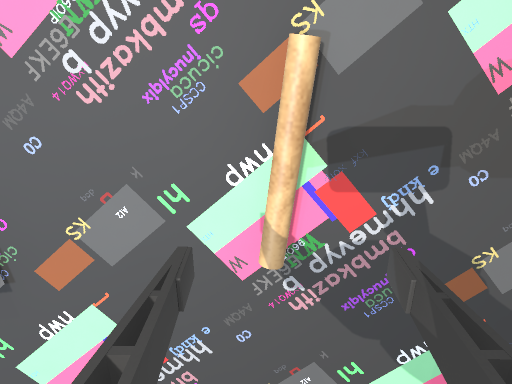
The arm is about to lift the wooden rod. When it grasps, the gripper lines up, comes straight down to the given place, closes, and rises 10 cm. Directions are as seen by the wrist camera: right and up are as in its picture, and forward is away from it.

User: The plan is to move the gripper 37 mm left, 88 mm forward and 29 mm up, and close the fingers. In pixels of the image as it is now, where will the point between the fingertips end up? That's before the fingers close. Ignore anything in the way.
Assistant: [217, 186]

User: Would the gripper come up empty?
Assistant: Yes.

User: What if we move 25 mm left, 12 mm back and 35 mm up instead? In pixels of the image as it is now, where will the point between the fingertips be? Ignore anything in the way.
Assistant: [220, 163]

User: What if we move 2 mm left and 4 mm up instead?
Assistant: [284, 250]
